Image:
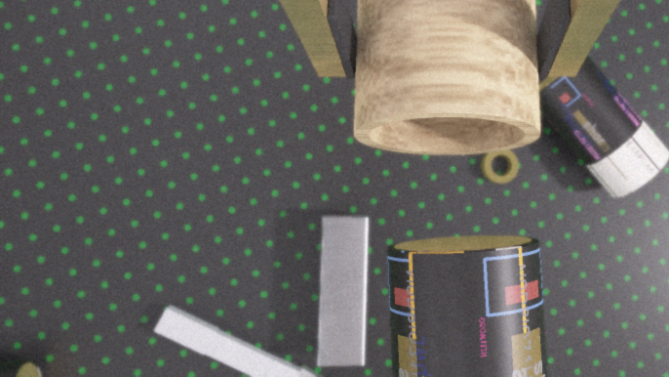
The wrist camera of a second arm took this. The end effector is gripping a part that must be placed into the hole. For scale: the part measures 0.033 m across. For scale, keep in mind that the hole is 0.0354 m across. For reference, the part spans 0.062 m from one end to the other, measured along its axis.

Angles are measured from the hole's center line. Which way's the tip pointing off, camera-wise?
Toward the camera.
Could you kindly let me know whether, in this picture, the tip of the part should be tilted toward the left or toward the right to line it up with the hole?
The tip should be tilted toward the right.
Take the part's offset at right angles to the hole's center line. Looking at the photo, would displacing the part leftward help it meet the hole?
Yes
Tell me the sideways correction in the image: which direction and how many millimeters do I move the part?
Left, 3 mm
